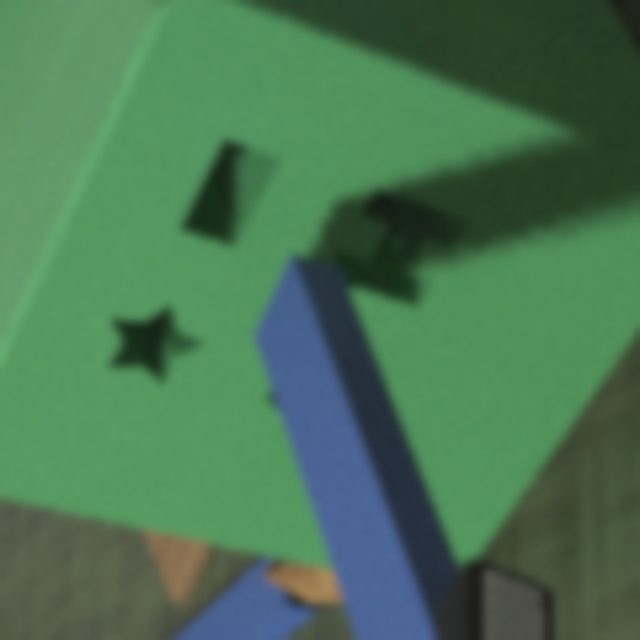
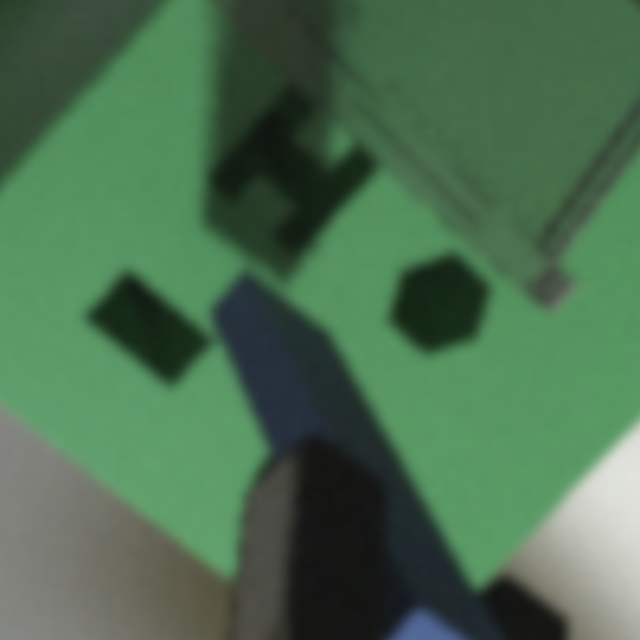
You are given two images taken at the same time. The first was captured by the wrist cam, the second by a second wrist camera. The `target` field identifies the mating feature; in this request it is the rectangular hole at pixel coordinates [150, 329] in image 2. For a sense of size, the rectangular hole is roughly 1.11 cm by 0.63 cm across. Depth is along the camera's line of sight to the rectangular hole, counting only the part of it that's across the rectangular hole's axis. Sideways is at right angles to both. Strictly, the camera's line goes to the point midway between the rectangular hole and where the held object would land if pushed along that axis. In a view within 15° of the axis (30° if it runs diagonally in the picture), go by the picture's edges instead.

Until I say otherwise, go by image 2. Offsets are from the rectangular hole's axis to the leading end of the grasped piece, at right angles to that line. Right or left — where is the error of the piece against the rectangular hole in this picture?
Right

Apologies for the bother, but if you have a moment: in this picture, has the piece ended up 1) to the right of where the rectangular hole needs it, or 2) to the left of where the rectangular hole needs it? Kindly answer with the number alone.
1

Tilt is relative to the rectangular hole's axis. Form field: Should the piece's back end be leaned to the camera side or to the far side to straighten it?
The back end should be leaned 2° to the far side.

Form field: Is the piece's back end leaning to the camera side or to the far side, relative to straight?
The back end leans 2° to the camera side.
